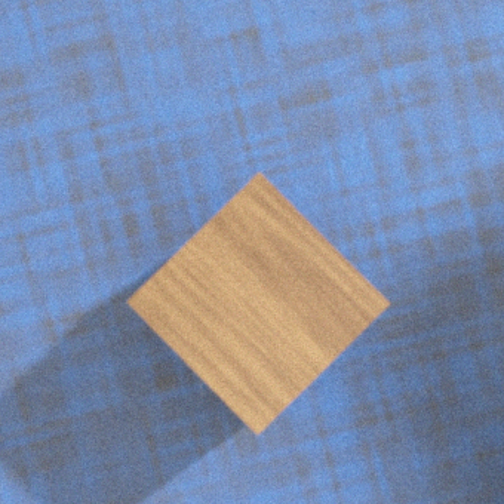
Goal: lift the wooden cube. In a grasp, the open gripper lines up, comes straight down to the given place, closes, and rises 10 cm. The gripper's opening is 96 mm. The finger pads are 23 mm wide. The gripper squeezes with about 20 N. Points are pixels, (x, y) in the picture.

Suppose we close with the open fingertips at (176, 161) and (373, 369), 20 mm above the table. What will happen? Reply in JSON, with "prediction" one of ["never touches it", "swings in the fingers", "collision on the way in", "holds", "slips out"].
{"prediction": "holds"}
